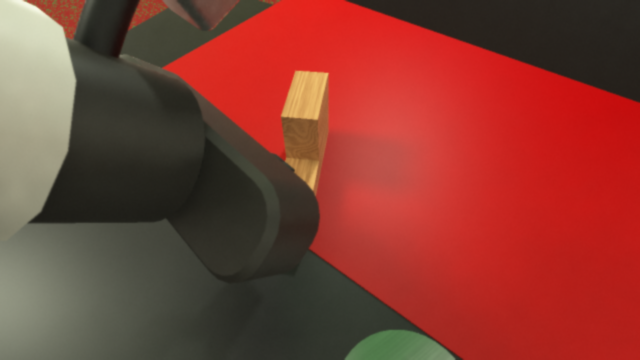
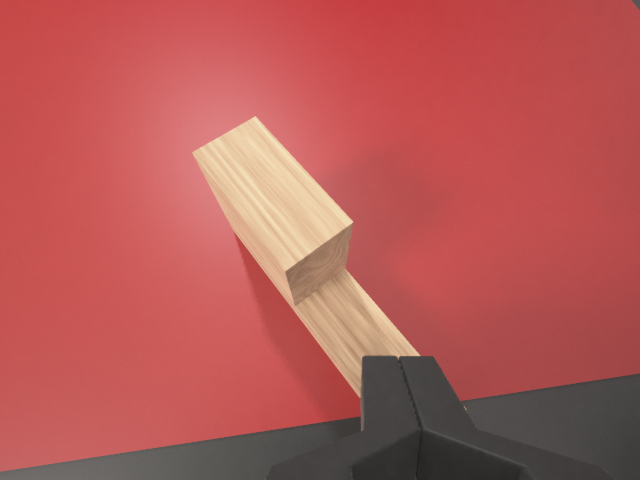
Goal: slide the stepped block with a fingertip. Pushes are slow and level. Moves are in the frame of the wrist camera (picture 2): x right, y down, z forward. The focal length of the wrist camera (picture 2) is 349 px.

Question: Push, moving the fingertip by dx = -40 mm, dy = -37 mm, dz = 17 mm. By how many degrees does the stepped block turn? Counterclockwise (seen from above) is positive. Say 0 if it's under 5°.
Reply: -21

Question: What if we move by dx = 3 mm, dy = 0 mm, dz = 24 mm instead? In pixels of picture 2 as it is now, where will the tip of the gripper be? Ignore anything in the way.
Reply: (388, 350)

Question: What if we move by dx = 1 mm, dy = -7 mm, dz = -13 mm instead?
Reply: (413, 372)
